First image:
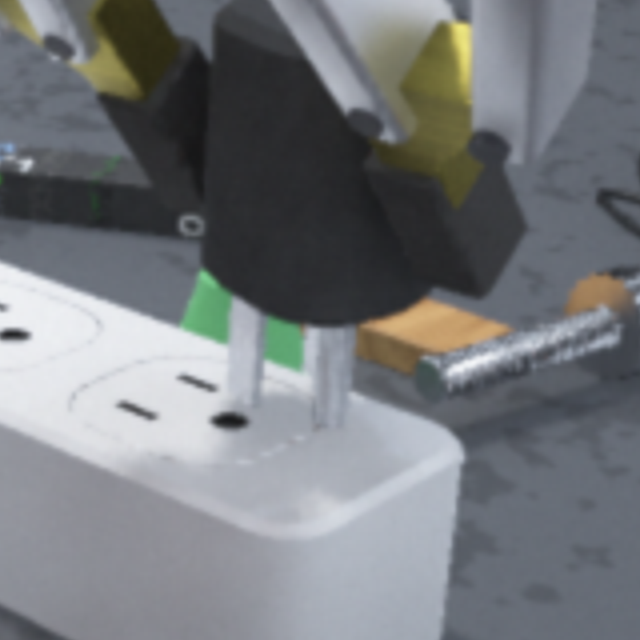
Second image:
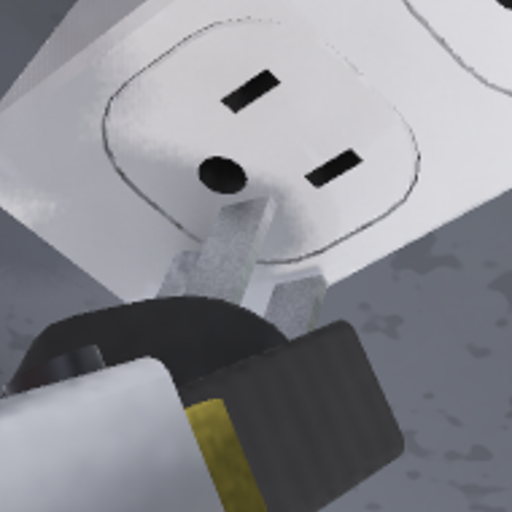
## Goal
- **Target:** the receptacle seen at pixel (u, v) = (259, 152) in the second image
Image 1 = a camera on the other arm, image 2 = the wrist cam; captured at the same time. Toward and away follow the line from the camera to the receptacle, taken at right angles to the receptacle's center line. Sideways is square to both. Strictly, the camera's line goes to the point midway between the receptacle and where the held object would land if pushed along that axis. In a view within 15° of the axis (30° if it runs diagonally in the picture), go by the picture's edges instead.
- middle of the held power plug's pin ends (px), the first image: (303, 405)
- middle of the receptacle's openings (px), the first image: (196, 407)
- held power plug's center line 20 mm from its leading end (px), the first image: (315, 267)
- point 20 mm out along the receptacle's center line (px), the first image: (202, 270)
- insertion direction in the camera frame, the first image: [0.00, 0.88, 0.48]
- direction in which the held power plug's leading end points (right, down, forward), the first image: [-0.01, 0.87, 0.49]
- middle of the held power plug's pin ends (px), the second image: (238, 252)
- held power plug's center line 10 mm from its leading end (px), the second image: (211, 321)
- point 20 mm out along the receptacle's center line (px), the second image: (203, 294)
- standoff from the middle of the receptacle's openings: 1.4 mm
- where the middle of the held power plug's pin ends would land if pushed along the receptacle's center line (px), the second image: (241, 243)
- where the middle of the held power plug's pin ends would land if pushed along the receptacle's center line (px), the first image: (302, 414)

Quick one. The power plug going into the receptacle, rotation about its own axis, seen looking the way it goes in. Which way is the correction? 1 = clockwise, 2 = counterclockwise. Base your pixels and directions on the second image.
2

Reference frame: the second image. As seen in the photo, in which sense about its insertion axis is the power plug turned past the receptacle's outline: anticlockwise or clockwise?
clockwise

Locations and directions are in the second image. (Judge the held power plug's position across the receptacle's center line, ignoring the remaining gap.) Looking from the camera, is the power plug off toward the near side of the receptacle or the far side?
Far side

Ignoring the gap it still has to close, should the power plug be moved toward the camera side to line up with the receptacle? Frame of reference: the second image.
Yes
